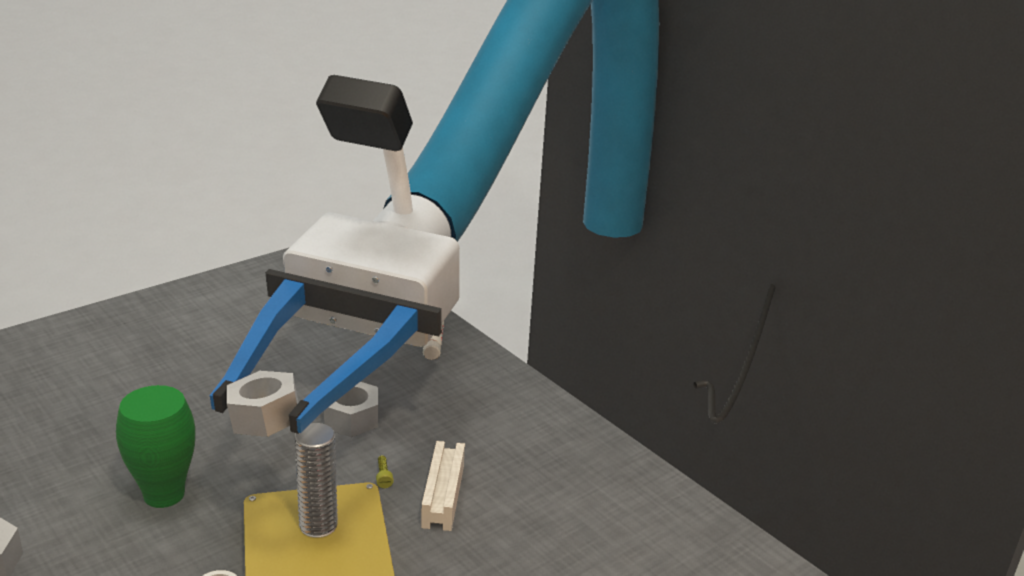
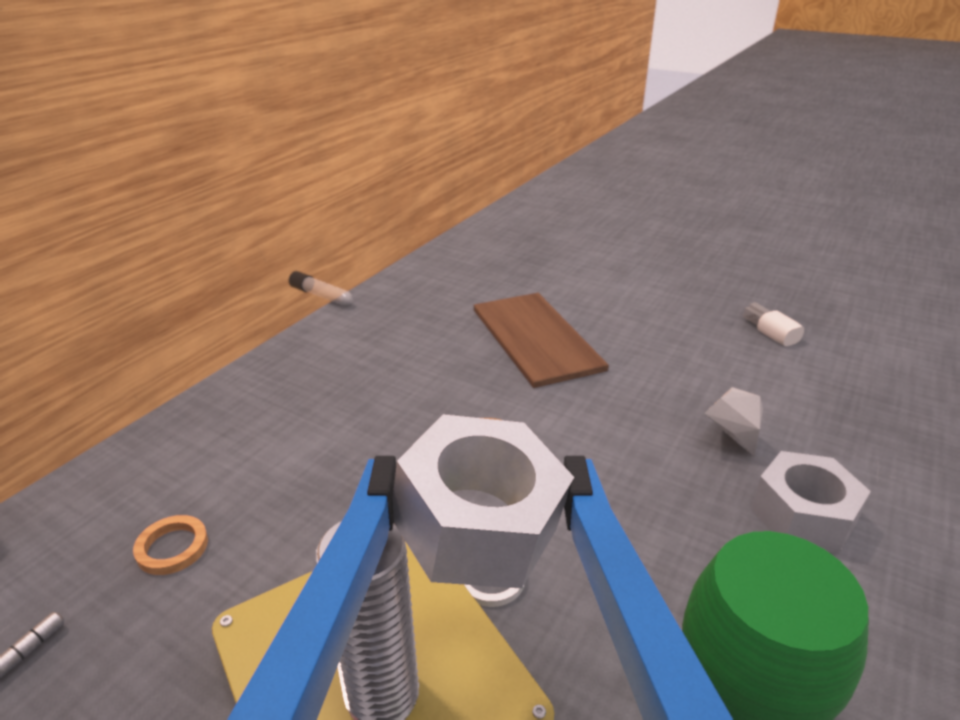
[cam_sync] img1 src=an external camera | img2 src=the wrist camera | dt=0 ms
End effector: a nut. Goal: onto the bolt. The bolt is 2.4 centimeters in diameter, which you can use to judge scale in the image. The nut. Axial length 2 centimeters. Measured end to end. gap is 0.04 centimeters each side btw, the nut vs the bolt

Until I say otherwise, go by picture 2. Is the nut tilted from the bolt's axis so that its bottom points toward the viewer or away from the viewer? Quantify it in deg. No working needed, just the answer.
away, 2.8°
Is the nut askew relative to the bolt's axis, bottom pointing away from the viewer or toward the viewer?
away
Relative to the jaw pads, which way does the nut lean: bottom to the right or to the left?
left
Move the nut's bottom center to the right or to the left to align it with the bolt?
left
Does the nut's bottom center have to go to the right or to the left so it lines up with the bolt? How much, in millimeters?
left, 30.0 mm
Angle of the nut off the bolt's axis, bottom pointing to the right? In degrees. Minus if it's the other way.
-9.0
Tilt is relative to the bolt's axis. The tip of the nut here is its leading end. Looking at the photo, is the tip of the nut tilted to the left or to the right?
To the left.
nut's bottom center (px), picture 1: (266, 417)
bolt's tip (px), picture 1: (314, 434)
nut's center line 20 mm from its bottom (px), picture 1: (260, 388)
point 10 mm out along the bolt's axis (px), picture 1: (314, 420)
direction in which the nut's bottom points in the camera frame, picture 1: [0.09, 0.91, 0.42]
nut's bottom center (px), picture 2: (474, 524)
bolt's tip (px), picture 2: (361, 545)
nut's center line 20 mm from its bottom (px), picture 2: (486, 470)
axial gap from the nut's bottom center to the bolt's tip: 4.8 mm
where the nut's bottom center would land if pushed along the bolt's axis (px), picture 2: (474, 537)
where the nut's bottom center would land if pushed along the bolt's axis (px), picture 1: (267, 424)
